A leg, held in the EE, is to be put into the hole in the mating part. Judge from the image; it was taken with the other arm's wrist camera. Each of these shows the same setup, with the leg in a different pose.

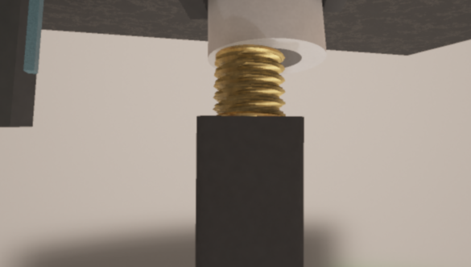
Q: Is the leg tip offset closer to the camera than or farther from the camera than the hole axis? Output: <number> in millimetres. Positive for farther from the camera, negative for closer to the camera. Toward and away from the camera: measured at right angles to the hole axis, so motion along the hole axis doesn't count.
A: -9

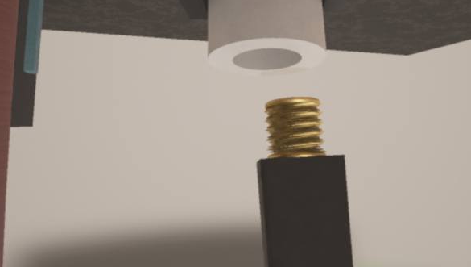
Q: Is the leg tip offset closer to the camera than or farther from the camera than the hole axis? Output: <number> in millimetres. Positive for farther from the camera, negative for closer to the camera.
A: 12

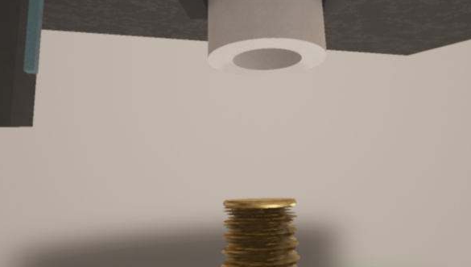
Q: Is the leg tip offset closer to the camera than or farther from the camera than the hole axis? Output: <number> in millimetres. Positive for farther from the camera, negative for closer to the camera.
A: -5

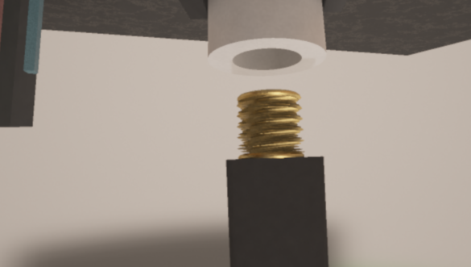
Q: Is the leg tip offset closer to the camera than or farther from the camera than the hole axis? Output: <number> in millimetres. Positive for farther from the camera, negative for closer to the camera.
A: 0
